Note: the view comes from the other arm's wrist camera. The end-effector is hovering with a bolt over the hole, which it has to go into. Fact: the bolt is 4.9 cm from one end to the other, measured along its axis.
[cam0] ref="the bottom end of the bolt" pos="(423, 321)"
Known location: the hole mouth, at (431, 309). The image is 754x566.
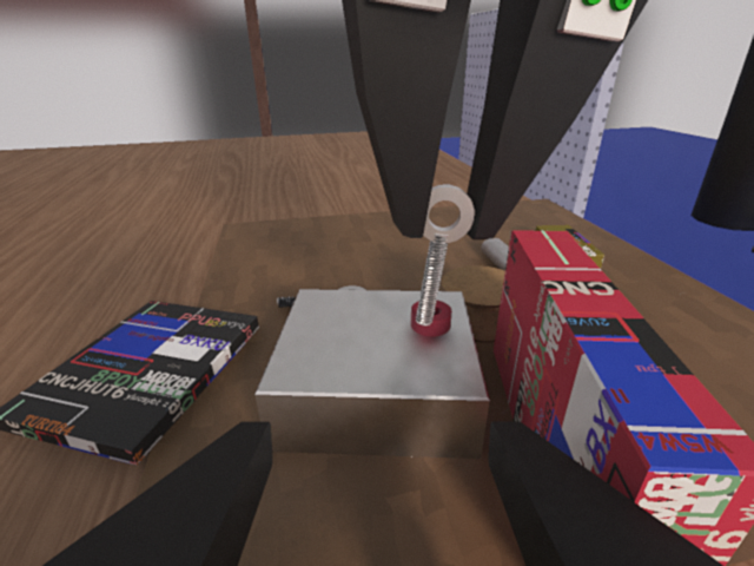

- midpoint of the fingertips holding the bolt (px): (442, 233)
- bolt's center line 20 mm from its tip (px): (433, 270)
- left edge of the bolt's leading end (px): (415, 319)
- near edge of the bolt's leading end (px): (423, 325)
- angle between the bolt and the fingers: 0°
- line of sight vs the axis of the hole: 58°
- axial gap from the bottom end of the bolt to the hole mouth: 2.8 mm
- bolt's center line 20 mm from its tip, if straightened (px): (426, 271)
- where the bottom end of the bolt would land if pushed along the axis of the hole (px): (423, 327)

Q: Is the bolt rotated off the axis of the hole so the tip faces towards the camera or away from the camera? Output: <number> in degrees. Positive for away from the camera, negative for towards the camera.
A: -3

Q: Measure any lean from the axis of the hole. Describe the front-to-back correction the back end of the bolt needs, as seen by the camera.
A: Leaning toward the camera

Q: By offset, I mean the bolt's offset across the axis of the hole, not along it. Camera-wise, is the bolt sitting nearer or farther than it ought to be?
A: nearer

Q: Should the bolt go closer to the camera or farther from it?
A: Farther

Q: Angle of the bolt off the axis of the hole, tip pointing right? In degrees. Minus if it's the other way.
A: -7

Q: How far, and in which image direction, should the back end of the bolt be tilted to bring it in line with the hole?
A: 7° to the left
